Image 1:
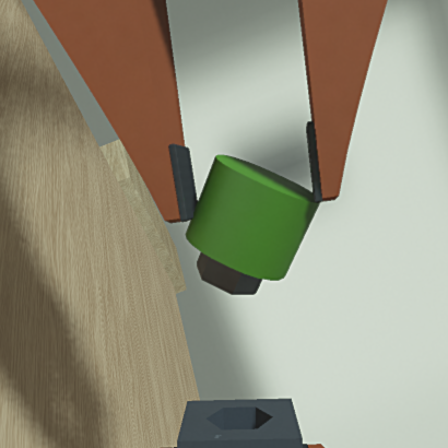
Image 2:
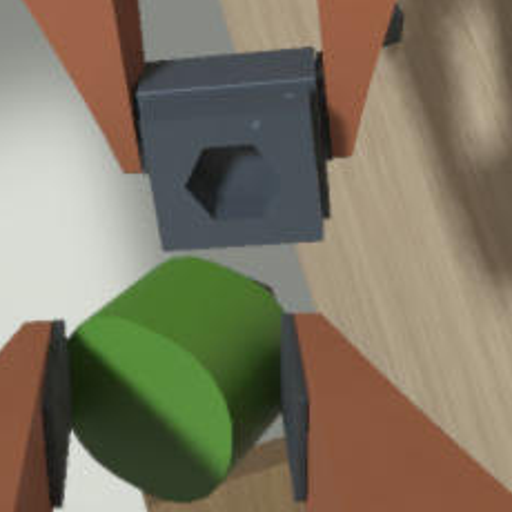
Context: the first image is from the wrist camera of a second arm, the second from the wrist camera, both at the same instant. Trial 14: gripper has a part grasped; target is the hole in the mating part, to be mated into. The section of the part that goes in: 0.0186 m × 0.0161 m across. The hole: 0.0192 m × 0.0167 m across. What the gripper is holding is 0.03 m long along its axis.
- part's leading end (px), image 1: (225, 280)
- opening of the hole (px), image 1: (239, 417)
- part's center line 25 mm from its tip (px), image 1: (261, 196)
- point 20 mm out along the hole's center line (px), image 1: (237, 349)
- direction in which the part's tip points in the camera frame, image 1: [-0.38, 0.85, 0.37]
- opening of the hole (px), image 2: (233, 183)
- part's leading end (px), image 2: (240, 316)
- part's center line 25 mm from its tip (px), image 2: (159, 392)
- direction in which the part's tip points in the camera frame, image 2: [0.53, -0.22, 0.82]
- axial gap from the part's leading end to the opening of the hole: 39 mm
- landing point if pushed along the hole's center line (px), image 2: (248, 185)
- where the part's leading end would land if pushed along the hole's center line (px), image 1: (229, 417)

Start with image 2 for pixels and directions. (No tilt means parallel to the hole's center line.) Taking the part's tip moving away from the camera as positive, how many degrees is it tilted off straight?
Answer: 8°

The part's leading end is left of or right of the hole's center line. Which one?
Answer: right

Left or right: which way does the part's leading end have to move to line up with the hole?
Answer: left

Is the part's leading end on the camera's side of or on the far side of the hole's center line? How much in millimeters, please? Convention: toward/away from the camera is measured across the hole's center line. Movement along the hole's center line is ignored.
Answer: 0 mm

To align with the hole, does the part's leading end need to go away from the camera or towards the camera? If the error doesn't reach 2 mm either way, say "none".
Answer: none

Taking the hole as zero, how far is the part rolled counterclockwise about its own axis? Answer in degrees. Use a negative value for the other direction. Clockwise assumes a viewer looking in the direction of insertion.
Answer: -15
